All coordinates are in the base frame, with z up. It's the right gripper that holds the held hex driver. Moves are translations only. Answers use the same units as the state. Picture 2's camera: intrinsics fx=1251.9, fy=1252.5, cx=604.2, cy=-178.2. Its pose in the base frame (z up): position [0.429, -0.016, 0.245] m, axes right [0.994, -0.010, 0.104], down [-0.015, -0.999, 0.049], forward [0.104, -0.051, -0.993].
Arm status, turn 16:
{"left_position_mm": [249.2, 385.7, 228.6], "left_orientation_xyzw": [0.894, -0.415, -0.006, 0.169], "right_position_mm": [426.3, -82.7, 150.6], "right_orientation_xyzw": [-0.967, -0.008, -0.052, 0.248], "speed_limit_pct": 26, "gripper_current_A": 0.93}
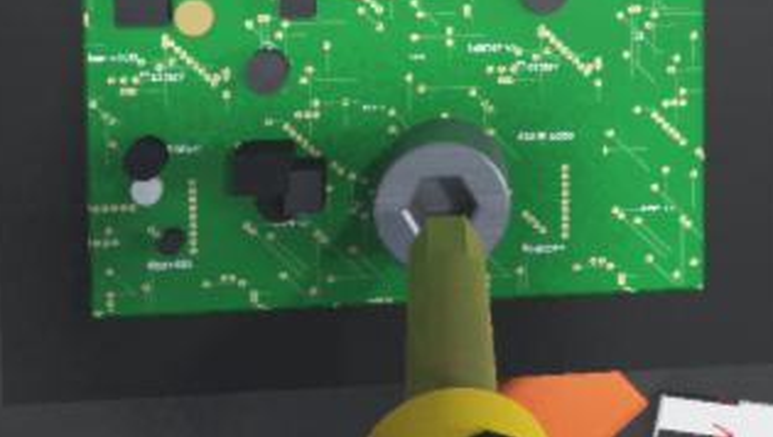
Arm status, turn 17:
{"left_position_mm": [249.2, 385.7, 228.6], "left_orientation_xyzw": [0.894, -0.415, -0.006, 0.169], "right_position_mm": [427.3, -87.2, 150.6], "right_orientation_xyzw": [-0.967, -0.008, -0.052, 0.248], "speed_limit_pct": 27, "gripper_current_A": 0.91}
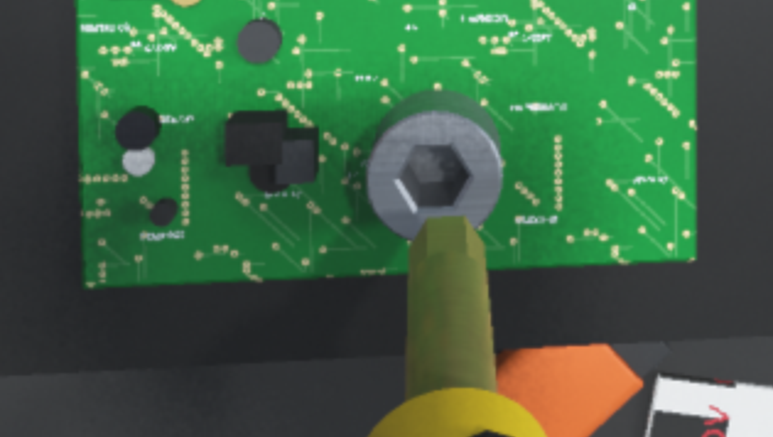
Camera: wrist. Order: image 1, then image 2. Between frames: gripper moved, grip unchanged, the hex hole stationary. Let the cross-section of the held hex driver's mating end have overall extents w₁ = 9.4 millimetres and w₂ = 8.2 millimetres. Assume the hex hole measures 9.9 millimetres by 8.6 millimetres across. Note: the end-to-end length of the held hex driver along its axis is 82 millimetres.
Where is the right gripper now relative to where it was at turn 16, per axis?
[1.0, -4.5, 0.0]

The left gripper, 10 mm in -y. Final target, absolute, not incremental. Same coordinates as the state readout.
[249.2, 375.7, 228.6]
